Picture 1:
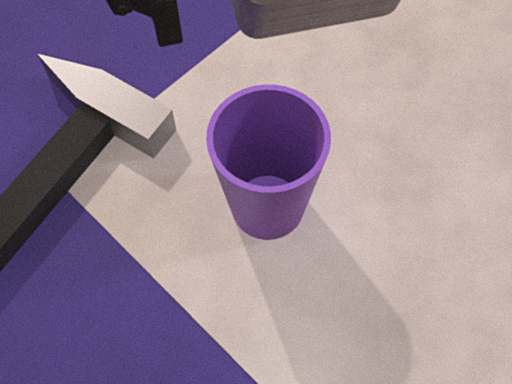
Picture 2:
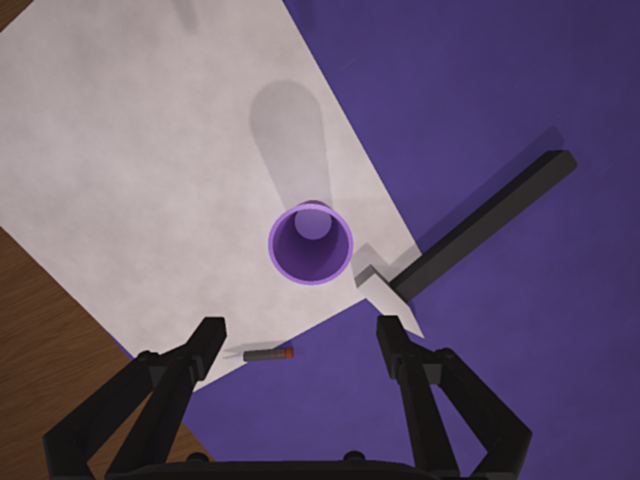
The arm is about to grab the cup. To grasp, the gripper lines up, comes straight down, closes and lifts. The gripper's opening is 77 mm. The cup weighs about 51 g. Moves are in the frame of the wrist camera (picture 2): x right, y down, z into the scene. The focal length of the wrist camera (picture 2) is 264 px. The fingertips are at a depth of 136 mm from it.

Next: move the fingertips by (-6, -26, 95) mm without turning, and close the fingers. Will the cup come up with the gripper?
No

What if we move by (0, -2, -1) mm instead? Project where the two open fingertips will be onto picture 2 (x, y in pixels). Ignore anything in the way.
(226, 323) and (376, 322)

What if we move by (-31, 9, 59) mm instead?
(212, 312) and (317, 311)

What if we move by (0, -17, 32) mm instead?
(244, 284) and (365, 282)

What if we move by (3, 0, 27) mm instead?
(246, 312) and (371, 311)
